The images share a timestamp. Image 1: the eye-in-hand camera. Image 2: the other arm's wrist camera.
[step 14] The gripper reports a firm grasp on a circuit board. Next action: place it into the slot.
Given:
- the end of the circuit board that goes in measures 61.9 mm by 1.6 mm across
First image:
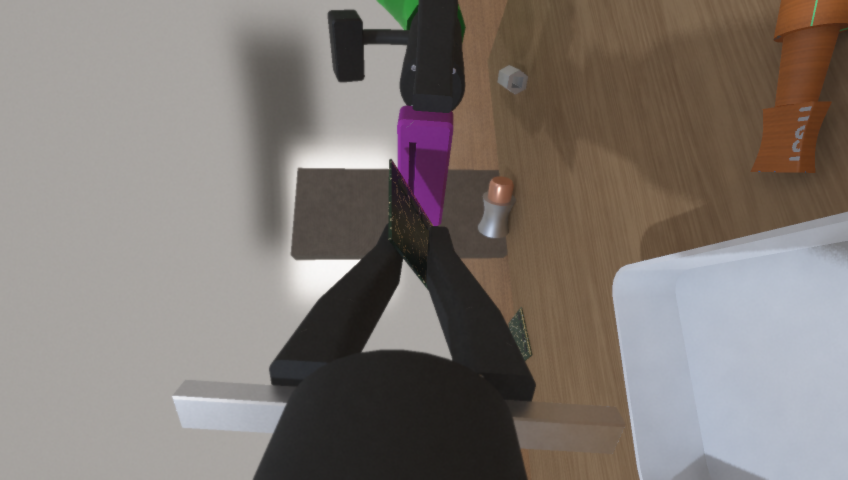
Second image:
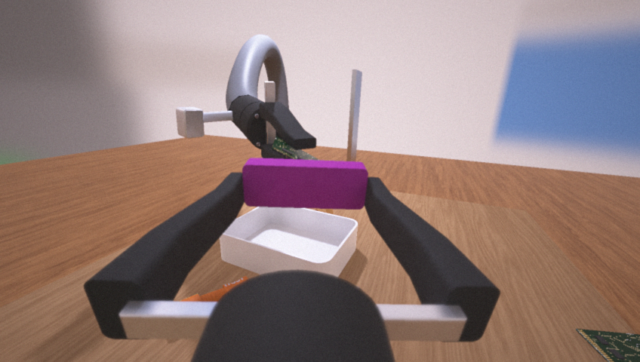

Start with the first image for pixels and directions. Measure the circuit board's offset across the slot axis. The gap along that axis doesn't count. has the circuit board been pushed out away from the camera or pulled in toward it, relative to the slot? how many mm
pulled in toward the camera, 2.5 mm
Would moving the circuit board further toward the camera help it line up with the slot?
No
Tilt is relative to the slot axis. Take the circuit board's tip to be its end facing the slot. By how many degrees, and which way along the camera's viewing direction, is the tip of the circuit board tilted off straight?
5° away from the camera
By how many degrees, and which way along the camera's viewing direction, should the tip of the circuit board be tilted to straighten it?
5° toward the camera
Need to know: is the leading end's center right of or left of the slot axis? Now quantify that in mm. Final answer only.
right, 2.9 mm
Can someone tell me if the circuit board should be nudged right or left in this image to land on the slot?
It should be nudged left.
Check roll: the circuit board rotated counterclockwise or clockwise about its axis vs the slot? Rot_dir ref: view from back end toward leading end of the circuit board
counterclockwise
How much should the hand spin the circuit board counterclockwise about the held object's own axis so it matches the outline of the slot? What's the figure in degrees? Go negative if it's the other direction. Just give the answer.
-28
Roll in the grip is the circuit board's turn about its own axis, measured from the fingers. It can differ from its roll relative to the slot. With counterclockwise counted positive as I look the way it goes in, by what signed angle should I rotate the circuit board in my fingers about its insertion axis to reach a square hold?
-28°
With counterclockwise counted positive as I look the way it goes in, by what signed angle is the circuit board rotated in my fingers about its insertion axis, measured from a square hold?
28°
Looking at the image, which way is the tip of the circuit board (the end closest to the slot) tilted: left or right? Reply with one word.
left
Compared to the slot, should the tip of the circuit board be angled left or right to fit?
Right.
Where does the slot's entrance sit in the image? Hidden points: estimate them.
x=411, y=186
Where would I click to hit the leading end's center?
x=415, y=198
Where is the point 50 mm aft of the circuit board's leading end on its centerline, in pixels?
x=420, y=261
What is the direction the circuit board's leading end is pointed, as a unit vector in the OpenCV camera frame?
[-0.07, -0.71, 0.70]
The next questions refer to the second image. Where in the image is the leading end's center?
x=308, y=168
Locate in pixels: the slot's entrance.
x=311, y=170
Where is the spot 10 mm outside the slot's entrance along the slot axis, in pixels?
x=311, y=166
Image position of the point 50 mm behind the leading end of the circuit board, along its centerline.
x=304, y=154
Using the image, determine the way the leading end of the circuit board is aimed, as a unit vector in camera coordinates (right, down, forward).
[0.11, 0.30, -0.95]
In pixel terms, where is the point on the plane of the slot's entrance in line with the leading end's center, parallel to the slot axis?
x=308, y=174
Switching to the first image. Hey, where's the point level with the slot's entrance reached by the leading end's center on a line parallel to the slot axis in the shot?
x=416, y=183
